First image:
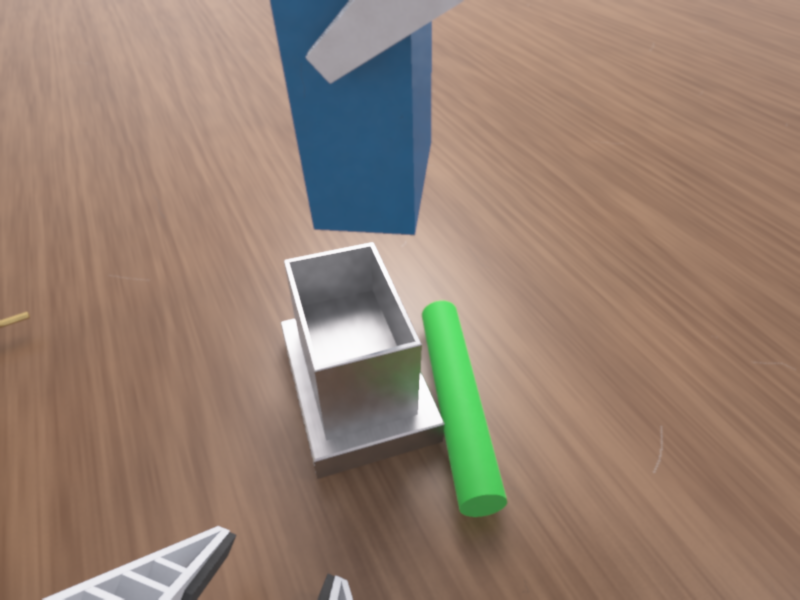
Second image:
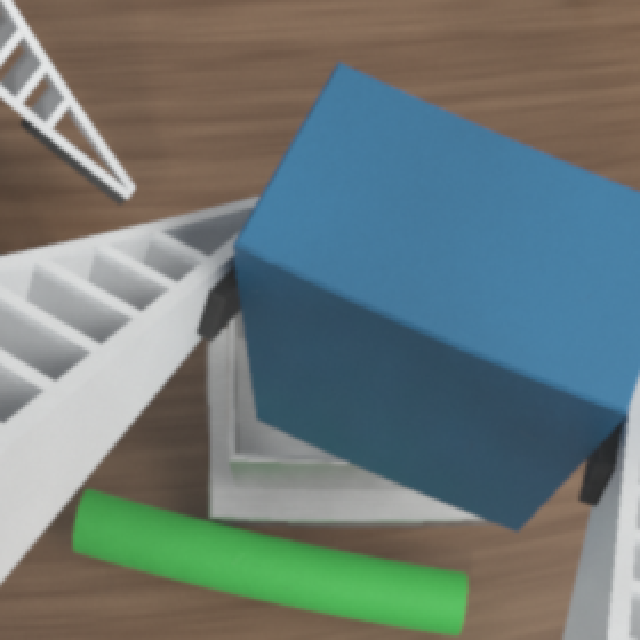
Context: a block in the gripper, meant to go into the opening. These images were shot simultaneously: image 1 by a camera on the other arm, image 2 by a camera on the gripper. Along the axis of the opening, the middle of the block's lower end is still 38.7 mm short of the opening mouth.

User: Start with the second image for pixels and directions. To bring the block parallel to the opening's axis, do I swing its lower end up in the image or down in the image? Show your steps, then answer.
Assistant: Lower end at [415, 410]
50 mm back along its center line: [443, 321]
If it were straight, that would be at [451, 337]
The difference has a component of 14.9 px up in the image
At about 6.51 px/mm, that's 14.9 / 6.51 = 2.3 mm
Its rear end leans asin(2.3 / 50) = 3° that way, so its lower end points down in the image
Answer: Up

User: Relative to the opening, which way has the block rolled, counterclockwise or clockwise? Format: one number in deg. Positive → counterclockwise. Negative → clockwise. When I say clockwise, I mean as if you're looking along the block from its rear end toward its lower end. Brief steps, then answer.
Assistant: Across its lower end, its midline runs from [292, 354] to [541, 461]
Matched to the opening, that would run from [281, 409] to [547, 406]
So it's rolled about 26° clockwise
Answer: -26

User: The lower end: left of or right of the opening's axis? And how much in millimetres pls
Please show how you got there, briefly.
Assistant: Lower end at [415, 410], opening at [357, 384]
Gap along the axis ≈ 38.7 mm
Pushed straight in, it lands at [396, 448]
Its miss has a component of 46.3 px right
Scale that way ≈ 4.81 px/mm
Offset = 46.3 / 4.81 = 9.6 mm
Answer: Right, 9.6 mm

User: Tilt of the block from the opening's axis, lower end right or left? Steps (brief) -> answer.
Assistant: Lower end at [415, 410]
50 mm back along its center line: [443, 321]
If it were straight, that would be at [451, 337]
The difference has a component of 9.7 px left
At about 7.03 px/mm, that's 9.7 / 7.03 = 1.4 mm
Its rear end leans asin(1.4 / 50) = 2° that way, so its lower end points right
Answer: Right

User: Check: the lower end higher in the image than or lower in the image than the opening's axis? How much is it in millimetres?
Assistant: Lower, 12.7 mm

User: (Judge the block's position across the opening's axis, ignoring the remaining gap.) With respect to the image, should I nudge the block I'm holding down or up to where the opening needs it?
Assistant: up
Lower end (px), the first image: [377, 183]
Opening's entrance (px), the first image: [347, 298]
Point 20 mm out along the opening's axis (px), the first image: [343, 253]
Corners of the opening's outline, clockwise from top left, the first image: [288, 261], [370, 245], [416, 341], [318, 366]
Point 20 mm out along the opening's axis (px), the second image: [363, 361]
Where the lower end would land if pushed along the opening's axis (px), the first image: [380, 276]
